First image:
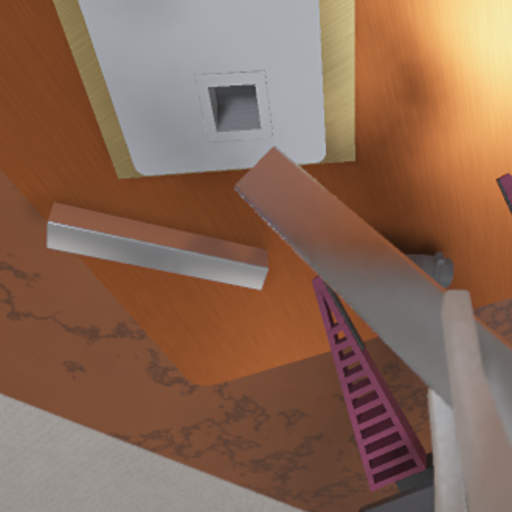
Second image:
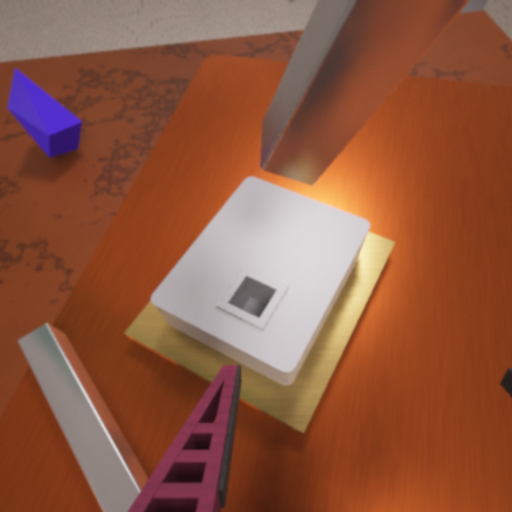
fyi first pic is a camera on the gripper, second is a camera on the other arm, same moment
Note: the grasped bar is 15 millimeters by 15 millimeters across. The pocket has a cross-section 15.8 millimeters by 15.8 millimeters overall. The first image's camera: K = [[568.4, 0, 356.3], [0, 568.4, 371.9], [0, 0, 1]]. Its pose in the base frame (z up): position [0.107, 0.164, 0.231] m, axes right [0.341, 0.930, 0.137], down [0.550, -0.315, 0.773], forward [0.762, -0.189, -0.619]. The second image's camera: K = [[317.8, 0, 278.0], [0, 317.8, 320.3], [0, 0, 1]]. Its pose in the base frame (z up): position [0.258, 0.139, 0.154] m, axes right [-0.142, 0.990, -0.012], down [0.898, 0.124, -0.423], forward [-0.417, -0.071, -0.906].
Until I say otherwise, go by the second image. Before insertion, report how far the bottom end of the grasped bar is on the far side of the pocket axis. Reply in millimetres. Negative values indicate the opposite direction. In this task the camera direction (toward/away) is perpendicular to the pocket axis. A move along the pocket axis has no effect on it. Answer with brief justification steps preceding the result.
The second image: leading end at (288, 153), pocket at (252, 296)
The first image: leading end at (269, 184), pocket at (235, 108)
Let g be the gap along the axis, d the offset away from the second image's camera, and s the offset to the right in the second image
s ≈ 15.0 mm
In the second image it looks 34.4 mm out along the axis: 0.5 g + 0.86 d - 0.09 s = 34.4
In the first image it looks 17.3 mm out along the axis: 0.44 g - 0.67 d - 0.59 s = 17.3
Solving: g = 65.1 mm, d = 3.7 mm
Answer: 3.7
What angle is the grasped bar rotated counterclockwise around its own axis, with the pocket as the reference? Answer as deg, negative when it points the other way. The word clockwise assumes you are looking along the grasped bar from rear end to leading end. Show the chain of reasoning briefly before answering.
Across its leading end, its midline runs from (261, 143) to (314, 162)
Matched to the pocket, that would run from (265, 132) to (311, 172)
So it's rolled about 29° counterclockwise
Answer: 29
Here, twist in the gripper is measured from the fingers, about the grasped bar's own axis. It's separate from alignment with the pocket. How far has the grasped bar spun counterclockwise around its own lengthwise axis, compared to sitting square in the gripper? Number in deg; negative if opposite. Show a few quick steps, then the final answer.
Across its leading end, its midline runs from (261, 143) to (314, 162)
Square in the fingers, that would run from (265, 132) to (311, 172)
So it's rolled about 29° counterclockwise
Answer: 29
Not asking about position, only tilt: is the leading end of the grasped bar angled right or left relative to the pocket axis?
Left
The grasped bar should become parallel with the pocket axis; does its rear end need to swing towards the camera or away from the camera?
Away
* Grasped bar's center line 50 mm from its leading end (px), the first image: (383, 290)
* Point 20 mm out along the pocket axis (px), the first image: (235, 138)
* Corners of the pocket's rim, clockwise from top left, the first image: (207, 87), (255, 84), (261, 129), (216, 132)
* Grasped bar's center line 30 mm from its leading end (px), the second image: (363, 33)
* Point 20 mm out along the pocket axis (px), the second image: (248, 270)
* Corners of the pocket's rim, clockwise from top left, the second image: (246, 275), (277, 289), (259, 318), (227, 302)
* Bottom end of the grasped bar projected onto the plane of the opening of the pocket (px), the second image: (286, 286)
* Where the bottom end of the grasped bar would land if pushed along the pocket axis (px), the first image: (261, 73)
